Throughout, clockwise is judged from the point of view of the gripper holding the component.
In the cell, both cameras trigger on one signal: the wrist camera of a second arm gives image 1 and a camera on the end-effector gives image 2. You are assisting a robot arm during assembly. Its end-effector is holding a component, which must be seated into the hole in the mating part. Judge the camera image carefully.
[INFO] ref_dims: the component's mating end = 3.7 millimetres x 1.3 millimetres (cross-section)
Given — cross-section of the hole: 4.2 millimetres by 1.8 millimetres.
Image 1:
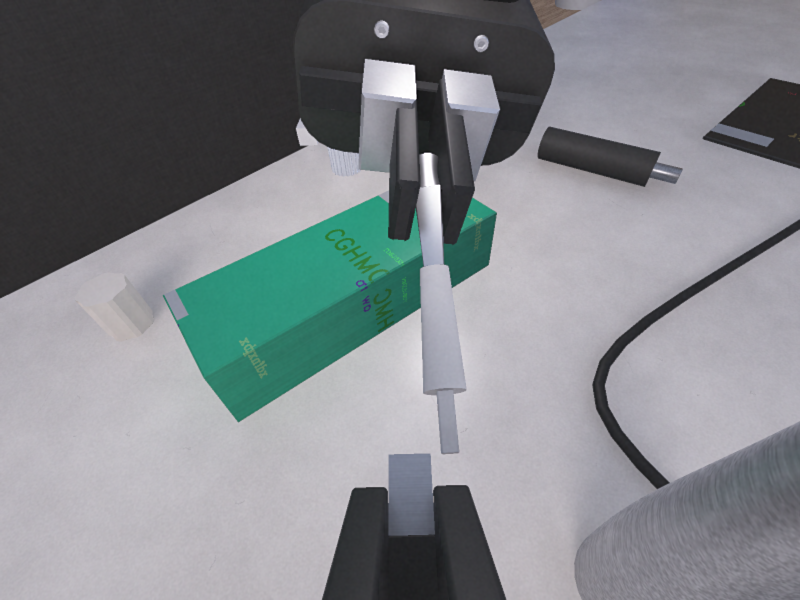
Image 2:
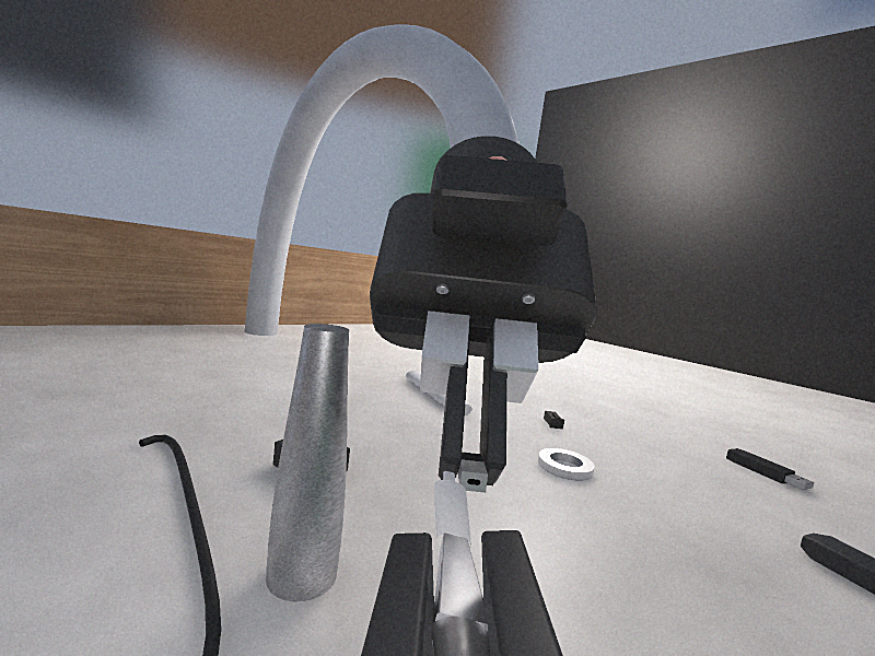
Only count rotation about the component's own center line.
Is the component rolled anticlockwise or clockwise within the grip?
clockwise
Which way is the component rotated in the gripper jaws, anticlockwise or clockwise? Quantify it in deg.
15.9° clockwise
